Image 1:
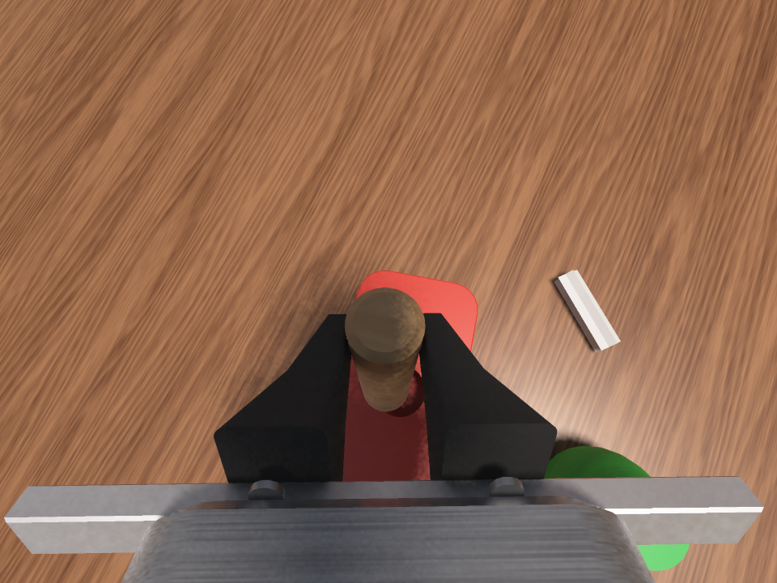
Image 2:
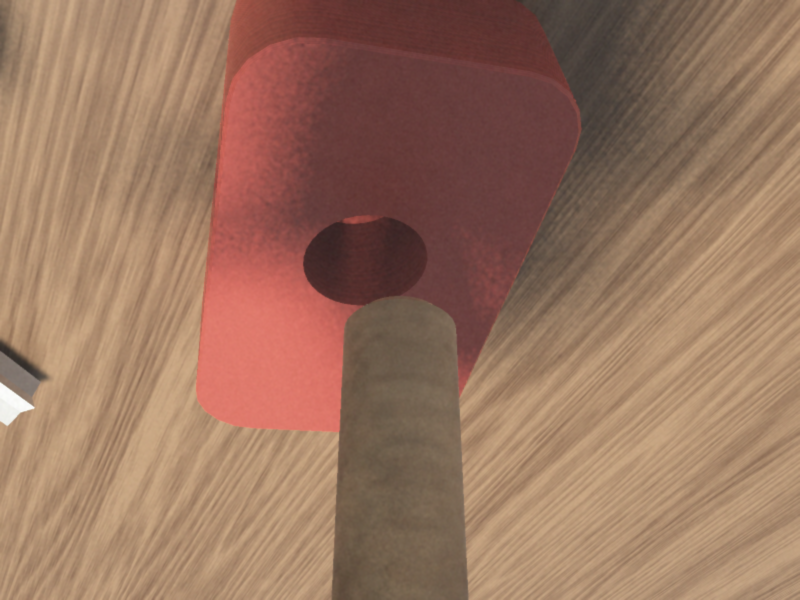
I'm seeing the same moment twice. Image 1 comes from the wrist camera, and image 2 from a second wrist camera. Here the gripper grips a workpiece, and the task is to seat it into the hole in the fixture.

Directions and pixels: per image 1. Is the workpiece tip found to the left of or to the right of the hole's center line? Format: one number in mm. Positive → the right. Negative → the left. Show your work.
Tip at (385, 388), hole at (399, 390)
Gap along the axis ≈ 13.5 mm
Pushed straight in, it lands at (389, 390)
Its miss has a component of 10.5 px to the left
Scale that way ≈ 2.42 px/mm
Offset = 10.5 / 2.42 = 4.3 mm
Answer: -4.3

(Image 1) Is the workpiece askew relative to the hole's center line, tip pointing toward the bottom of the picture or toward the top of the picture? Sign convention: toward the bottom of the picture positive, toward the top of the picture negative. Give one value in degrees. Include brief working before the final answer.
Tip at (385, 388)
50 mm back along its center line: (385, 355)
If it were straight, that would be at (365, 380)
The difference has a component of 25.6 px toward the top of the picture
At about 3.72 px/mm, that's 25.6 / 3.72 = 6.9 mm
Its rear end leans asin(6.9 / 50) = 8° that way, so its tip points toward the bottom of the picture
Answer: 8

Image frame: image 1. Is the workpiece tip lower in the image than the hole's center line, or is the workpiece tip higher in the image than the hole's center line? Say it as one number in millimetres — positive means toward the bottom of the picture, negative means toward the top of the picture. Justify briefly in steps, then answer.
Tip at (385, 388), hole at (399, 390)
Gap along the axis ≈ 13.5 mm
Pushed straight in, it lands at (389, 390)
Its miss has a component of 0.4 px toward the top of the picture
Scale that way ≈ 2.49 px/mm
Offset = 0.4 / 2.49 = 0.2 mm
Answer: -0.2

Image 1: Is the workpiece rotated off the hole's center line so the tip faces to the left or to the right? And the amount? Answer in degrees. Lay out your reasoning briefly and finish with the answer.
Tip at (385, 388)
50 mm back along its center line: (385, 355)
If it were straight, that would be at (365, 380)
The difference has a component of 19.4 px to the right
At about 3.65 px/mm, that's 19.4 / 3.65 = 5.3 mm
Its rear end leans asin(5.3 / 50) = 6° that way, so its tip points to the left
Answer: Left, 6°
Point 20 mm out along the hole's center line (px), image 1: (395, 388)
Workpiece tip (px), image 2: (400, 321)
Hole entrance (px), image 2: (365, 262)
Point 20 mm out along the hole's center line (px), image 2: (376, 353)
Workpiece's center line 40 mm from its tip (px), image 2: (400, 576)
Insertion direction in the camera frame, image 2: [-0.11, -0.72, 0.68]
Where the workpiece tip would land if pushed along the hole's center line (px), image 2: (391, 261)

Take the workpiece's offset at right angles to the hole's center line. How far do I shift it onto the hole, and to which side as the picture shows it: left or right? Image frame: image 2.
4.3 mm to the left

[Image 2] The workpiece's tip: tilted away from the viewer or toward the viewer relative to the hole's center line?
Toward

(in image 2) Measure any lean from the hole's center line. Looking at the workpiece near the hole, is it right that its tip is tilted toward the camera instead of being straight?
Yes
